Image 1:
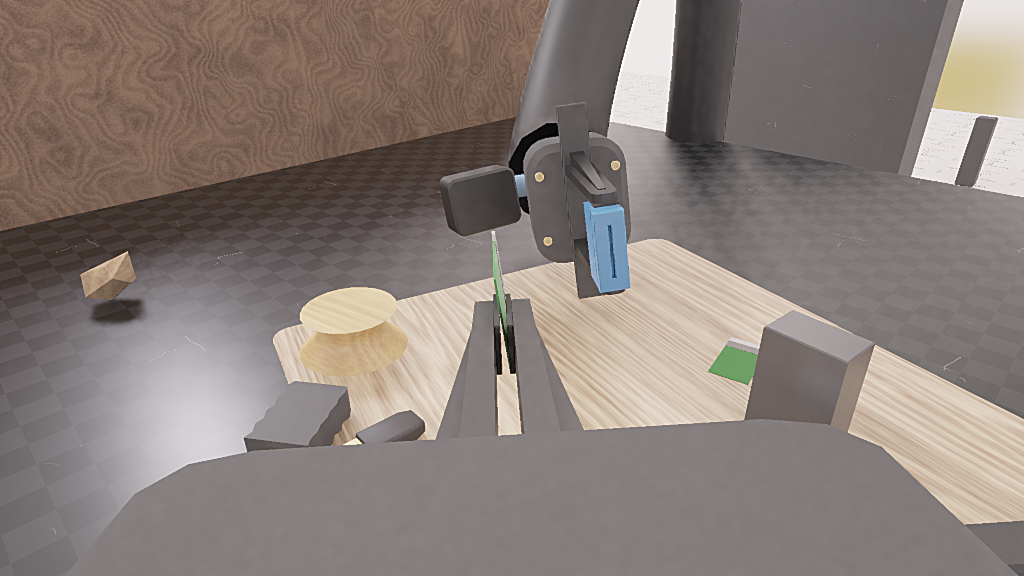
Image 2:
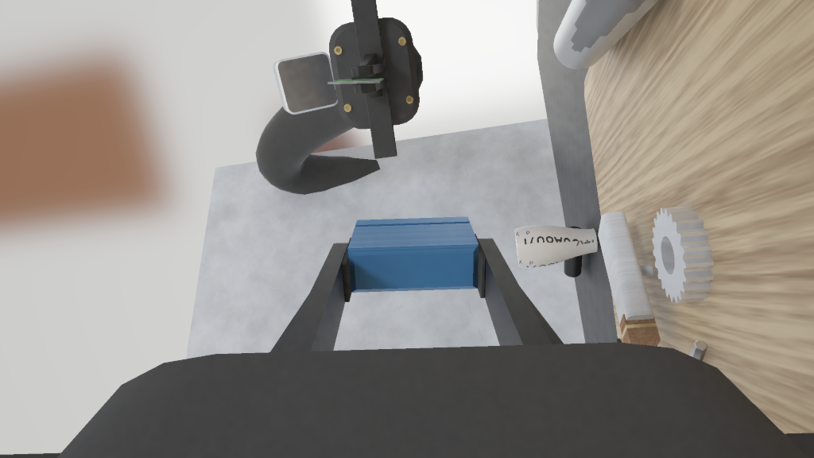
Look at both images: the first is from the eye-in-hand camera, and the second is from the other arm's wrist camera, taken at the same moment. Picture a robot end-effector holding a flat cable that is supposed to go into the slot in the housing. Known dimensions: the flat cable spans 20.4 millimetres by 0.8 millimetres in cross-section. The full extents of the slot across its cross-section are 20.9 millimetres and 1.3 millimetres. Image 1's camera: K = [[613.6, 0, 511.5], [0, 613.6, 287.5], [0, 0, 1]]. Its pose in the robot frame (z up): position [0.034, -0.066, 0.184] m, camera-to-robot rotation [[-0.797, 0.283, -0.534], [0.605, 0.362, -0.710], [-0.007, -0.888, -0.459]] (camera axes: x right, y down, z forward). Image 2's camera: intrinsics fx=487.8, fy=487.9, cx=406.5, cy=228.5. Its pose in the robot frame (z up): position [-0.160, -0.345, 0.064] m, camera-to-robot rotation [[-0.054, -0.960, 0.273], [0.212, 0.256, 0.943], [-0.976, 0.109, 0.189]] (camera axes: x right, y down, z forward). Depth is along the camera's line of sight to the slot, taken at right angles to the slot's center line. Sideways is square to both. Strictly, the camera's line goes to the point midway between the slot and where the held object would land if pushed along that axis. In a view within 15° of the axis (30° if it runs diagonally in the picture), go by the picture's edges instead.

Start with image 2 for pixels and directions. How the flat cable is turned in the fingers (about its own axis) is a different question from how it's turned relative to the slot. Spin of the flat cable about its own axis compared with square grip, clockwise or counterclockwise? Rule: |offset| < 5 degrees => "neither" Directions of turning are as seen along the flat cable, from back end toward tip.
counterclockwise
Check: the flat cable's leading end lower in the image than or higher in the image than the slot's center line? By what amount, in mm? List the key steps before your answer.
Tip at [353, 82], slot at [412, 237]
Gap along the axis ≈ 68.8 mm
Pushed straight in, it lands at [325, 93]
Its miss has a component of 143.9 px toward the top of the picture
Scale that way ≈ 3.6 px/mm
Offset = 143.9 / 3.6 = 40.0 mm
Final answer: 40.0 mm higher
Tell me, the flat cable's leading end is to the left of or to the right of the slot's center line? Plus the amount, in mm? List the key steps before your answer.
Tip at [353, 82], slot at [412, 237]
Gap along the axis ≈ 68.8 mm
Pushed straight in, it lands at [325, 93]
Its miss has a component of 83.5 px left
Scale that way ≈ 3.65 px/mm
Offset = 83.5 / 3.65 = 22.9 mm
Final answer: 22.9 mm left
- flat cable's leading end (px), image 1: [499, 268]
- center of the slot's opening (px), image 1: [612, 252]
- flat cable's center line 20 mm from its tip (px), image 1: [501, 294]
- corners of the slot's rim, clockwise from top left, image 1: [607, 225], [611, 225], [616, 278], [612, 278]
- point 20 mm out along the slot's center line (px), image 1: [623, 267]
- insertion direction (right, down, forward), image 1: [-0.04, -0.33, 0.94]
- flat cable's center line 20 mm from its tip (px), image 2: [358, 80]
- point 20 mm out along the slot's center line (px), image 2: [412, 216]
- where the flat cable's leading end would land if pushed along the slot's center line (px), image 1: [496, 212]
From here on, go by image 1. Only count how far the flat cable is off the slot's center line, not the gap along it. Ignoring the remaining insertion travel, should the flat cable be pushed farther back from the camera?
Yes.
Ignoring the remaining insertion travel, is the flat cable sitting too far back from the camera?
No.
